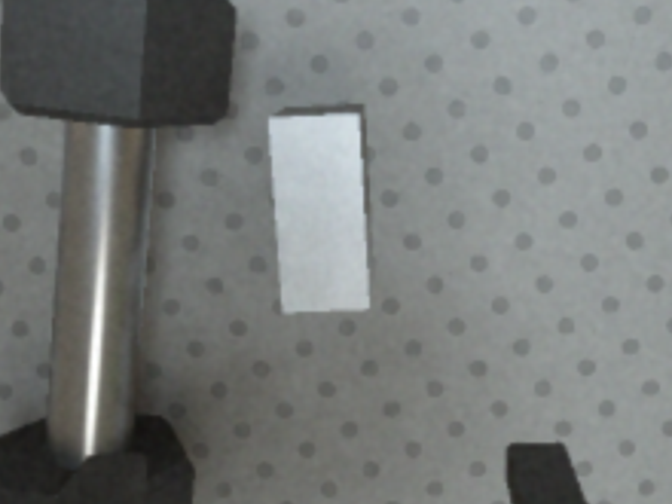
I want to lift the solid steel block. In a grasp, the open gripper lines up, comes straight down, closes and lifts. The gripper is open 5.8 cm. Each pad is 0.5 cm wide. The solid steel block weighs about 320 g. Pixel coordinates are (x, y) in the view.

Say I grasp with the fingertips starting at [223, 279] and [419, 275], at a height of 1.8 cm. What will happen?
It's held firmly, and lifts cleanly.
